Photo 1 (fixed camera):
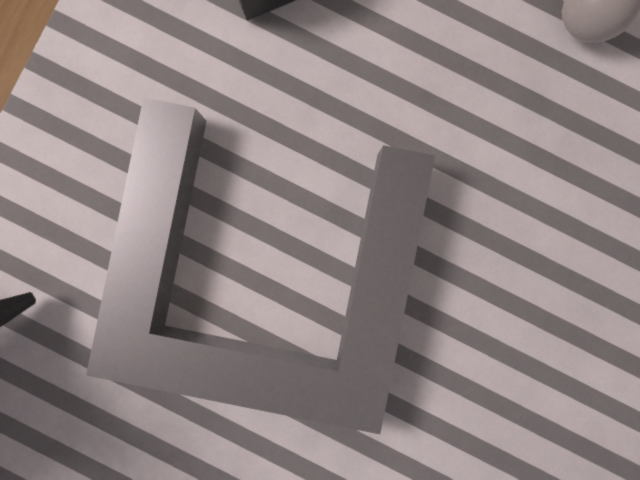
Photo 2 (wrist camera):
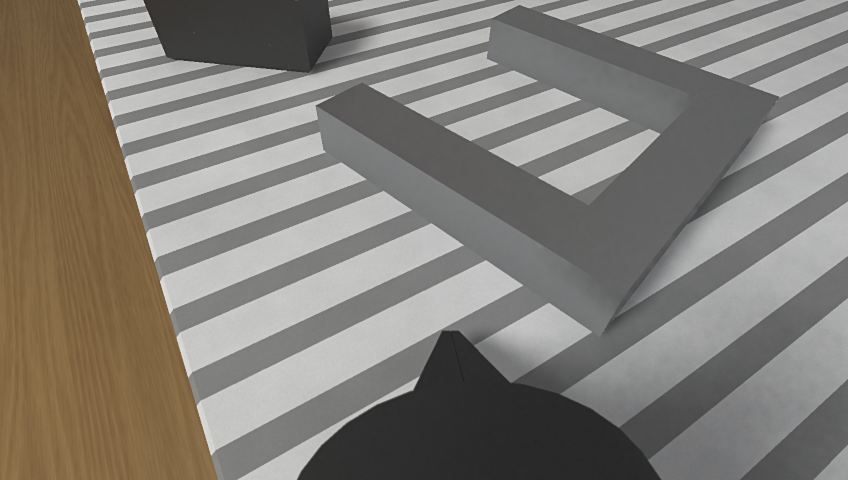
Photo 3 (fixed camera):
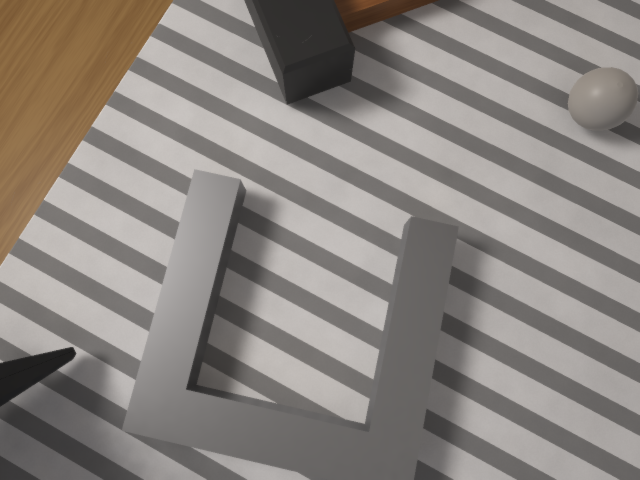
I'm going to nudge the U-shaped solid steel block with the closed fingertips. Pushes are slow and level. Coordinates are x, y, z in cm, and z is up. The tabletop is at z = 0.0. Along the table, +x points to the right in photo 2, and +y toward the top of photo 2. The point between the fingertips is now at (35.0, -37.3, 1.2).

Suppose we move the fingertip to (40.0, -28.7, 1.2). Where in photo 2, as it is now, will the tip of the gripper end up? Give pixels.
(551, 178)

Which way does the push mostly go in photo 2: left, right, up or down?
up

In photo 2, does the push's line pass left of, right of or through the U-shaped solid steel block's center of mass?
Through it

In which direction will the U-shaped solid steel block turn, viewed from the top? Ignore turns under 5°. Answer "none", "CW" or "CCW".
none
